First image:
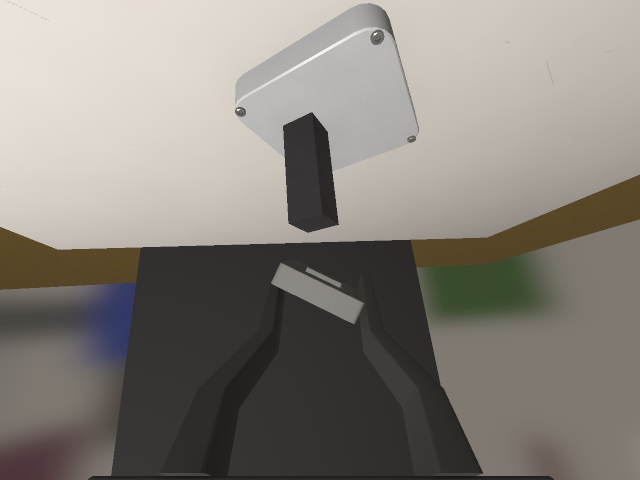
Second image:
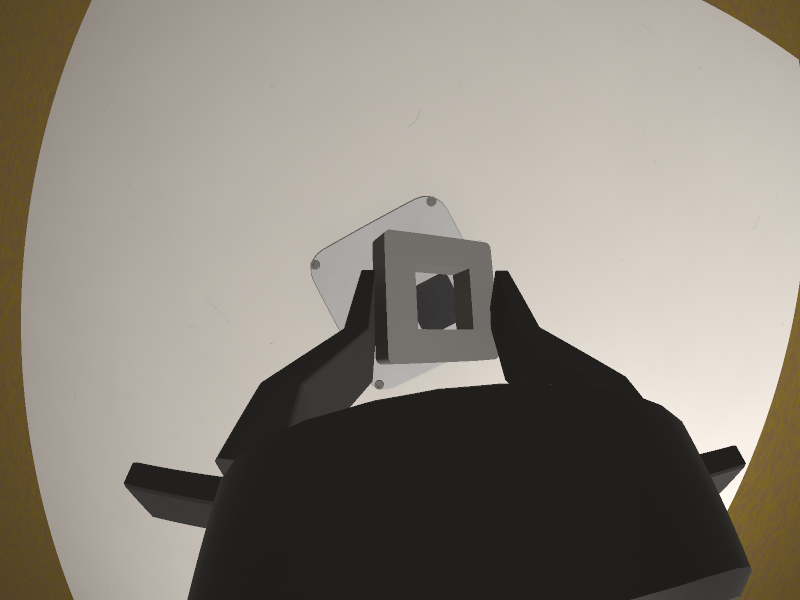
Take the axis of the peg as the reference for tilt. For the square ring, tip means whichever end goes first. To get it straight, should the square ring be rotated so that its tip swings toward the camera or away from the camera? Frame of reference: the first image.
Away from the camera
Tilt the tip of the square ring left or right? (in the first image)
Left
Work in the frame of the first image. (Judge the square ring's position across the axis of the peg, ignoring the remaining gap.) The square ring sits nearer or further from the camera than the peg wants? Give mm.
Further, 3.8 mm.
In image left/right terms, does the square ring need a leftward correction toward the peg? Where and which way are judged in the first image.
Yes
